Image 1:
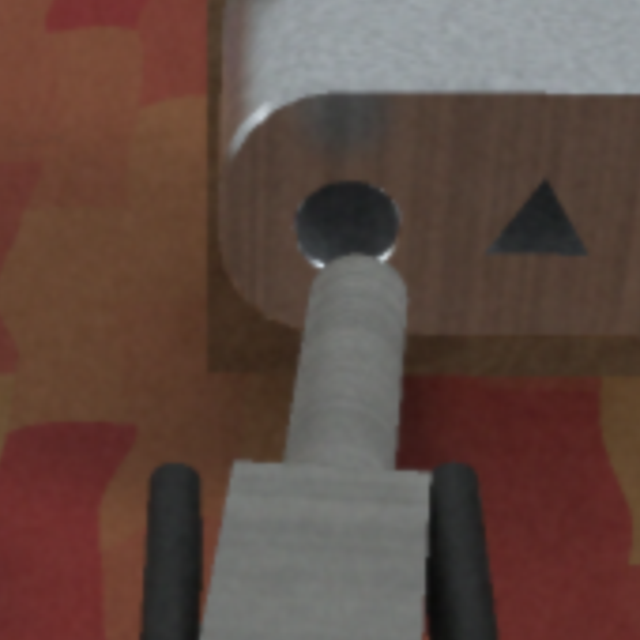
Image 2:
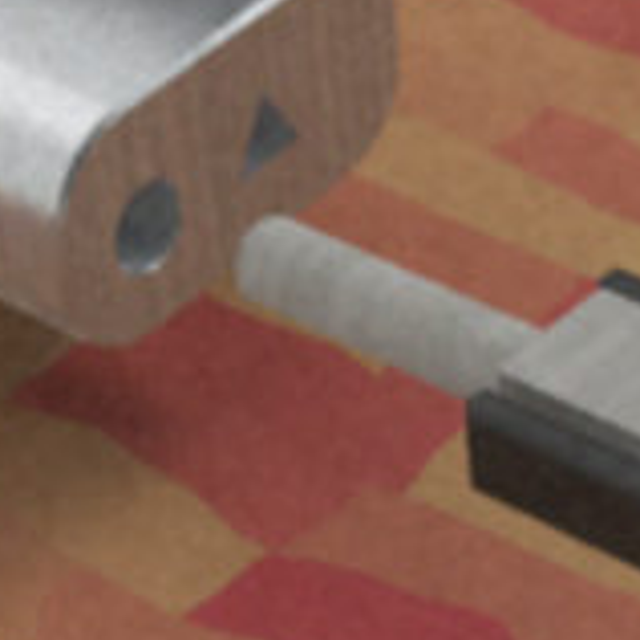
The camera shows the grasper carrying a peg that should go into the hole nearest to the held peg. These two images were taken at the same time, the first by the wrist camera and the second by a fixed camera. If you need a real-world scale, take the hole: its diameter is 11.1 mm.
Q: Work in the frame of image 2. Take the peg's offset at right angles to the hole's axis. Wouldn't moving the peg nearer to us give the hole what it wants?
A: No
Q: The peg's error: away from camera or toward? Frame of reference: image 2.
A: Toward the camera.
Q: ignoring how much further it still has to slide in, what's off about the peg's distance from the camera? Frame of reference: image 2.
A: it's too close
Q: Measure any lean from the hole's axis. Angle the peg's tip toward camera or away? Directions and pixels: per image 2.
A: toward
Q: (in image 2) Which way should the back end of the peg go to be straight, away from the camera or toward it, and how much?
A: Away from the camera, 9 degrees.
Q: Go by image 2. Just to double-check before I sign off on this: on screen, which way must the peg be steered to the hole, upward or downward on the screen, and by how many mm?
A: Downward, 2.3 mm
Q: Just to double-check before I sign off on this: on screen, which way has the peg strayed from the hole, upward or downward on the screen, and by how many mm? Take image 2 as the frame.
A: Upward, 2.3 mm
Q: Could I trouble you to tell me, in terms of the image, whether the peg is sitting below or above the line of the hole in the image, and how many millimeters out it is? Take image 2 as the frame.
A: Above, 2.3 mm
